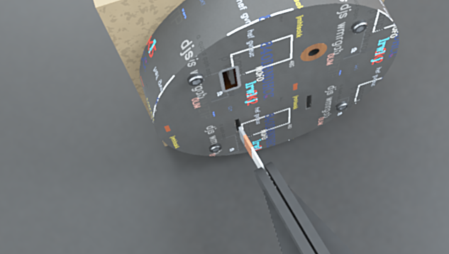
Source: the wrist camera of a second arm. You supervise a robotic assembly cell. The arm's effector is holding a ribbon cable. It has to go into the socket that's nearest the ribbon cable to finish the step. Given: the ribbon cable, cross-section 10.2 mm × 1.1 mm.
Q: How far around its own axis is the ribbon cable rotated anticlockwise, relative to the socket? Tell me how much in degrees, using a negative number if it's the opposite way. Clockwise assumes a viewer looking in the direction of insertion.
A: 0
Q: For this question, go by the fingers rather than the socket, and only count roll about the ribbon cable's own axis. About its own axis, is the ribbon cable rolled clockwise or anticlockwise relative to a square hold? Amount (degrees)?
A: clockwise, 2°
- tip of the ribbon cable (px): [240, 132]
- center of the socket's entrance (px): [238, 125]
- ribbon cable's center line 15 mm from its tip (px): [258, 163]
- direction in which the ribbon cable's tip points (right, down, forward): [-0.46, -0.81, 0.36]
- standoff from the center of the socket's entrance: 3.4 mm
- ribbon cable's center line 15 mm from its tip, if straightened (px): [252, 165]
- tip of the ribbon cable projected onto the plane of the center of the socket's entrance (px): [238, 125]
